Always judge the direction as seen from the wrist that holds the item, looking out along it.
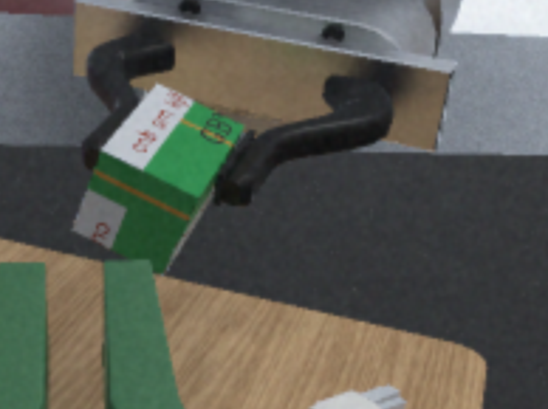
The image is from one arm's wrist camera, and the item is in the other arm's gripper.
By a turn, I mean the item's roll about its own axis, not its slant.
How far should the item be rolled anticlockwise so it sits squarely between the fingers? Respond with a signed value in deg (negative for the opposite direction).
-17

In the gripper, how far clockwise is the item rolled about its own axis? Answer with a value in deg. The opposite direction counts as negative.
-17
